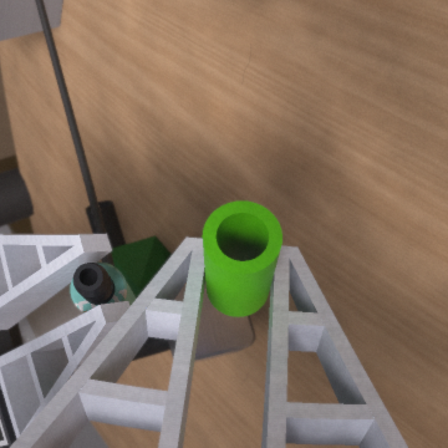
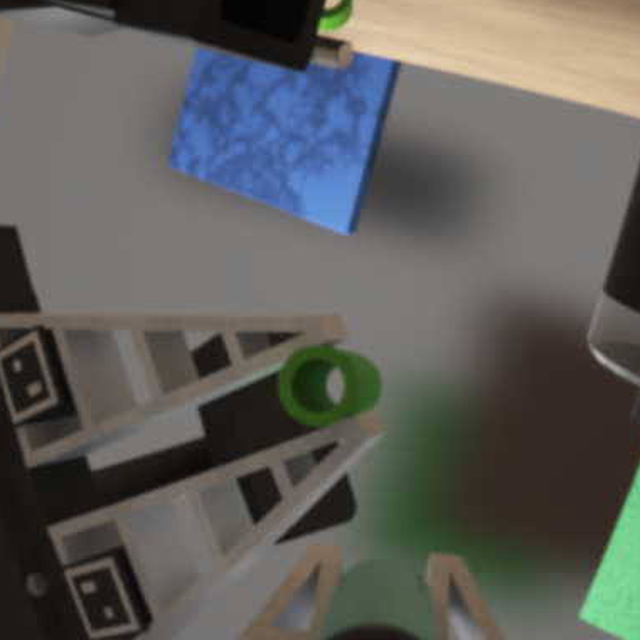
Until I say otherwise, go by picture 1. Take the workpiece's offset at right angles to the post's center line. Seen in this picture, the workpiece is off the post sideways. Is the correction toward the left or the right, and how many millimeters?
Toward the left, 31.8 mm

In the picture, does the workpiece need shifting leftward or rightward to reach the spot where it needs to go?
It needs shifting leftward.

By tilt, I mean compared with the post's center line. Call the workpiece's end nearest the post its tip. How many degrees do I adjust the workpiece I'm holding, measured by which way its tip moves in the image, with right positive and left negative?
-2°

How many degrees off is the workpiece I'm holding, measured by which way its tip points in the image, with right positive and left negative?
2°

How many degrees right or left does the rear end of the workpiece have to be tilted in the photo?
2° right.

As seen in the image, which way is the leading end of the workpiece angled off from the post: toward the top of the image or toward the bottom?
bottom

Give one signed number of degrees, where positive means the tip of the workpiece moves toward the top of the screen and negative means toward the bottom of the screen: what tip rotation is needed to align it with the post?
5

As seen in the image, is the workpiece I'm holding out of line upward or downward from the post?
downward
